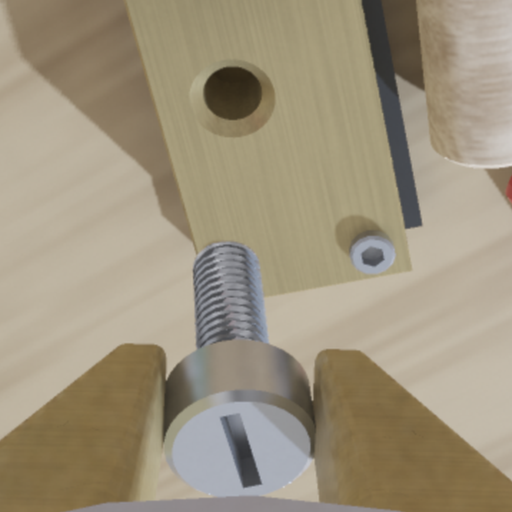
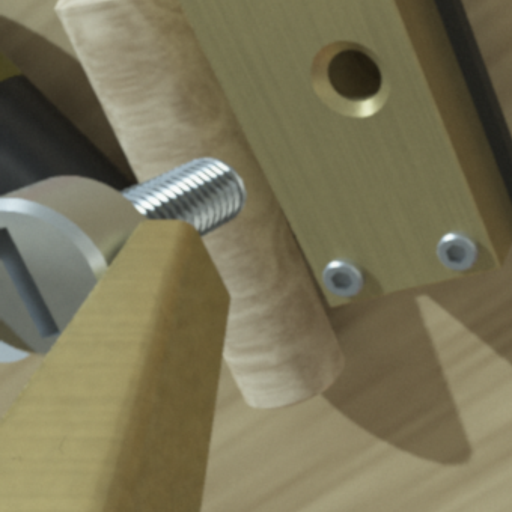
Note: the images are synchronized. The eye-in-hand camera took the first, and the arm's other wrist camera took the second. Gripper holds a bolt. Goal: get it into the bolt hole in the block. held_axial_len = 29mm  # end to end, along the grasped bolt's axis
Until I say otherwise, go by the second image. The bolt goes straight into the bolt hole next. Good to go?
Not yet. Swing the bolt's tail end 4.3° right and 6.1° down in the image, pivoting on its tip. Then slide it straight in.

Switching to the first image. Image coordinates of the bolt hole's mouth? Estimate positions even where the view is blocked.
(232, 99)

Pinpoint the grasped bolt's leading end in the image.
(226, 266)

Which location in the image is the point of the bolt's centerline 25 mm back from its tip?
(238, 421)

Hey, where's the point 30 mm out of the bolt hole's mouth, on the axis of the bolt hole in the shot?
(228, 202)

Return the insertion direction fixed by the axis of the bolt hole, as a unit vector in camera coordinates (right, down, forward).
[0.01, -0.50, 0.86]

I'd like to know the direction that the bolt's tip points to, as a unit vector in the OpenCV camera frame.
[-0.06, -0.59, 0.80]

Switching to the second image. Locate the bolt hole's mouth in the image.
(350, 79)

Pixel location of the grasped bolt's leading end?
(215, 189)

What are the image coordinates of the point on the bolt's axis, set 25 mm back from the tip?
(58, 266)

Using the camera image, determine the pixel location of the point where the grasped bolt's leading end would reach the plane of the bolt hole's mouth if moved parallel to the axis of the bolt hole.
(350, 79)

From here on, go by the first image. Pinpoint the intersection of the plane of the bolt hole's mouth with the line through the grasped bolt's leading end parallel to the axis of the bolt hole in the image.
(232, 98)

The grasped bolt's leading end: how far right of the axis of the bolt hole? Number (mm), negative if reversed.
0.0

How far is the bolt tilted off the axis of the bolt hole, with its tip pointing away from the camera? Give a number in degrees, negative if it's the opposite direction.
-6.1
